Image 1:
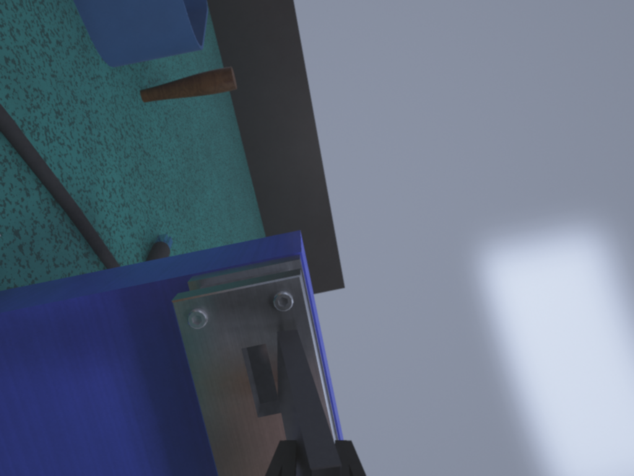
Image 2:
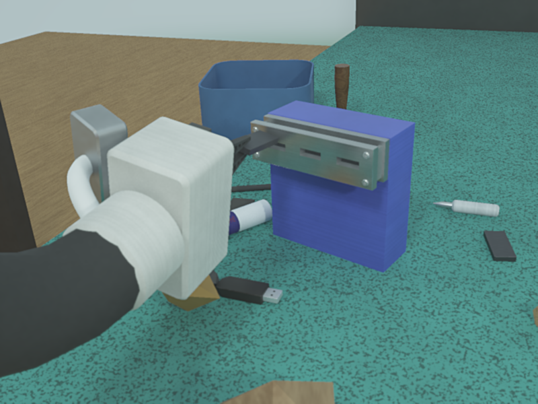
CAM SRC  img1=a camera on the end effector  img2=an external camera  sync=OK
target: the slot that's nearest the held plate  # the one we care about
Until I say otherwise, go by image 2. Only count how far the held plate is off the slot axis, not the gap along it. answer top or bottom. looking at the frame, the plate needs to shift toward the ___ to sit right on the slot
bottom

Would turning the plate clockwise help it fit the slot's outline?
No.

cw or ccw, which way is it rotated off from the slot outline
cw

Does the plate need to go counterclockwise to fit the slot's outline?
Yes

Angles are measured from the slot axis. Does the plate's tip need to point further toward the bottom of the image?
No

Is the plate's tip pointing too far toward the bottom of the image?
Yes

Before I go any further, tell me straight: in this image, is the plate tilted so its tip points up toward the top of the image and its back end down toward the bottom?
No

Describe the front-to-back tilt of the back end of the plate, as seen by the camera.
Leaning toward the camera
